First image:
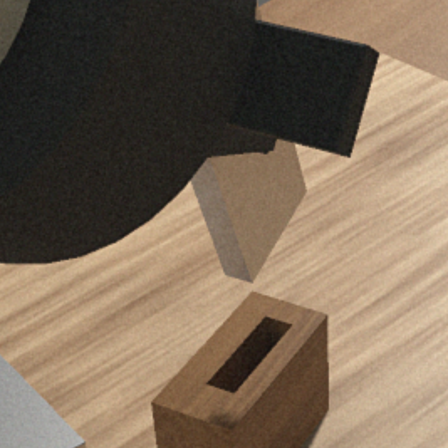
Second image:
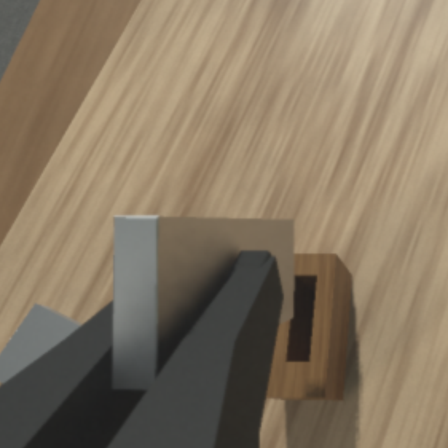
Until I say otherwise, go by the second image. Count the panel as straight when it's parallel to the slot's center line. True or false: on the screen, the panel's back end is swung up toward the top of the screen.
False
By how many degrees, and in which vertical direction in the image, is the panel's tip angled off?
18° up
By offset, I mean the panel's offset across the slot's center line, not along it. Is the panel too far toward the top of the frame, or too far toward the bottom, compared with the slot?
Too far toward the top
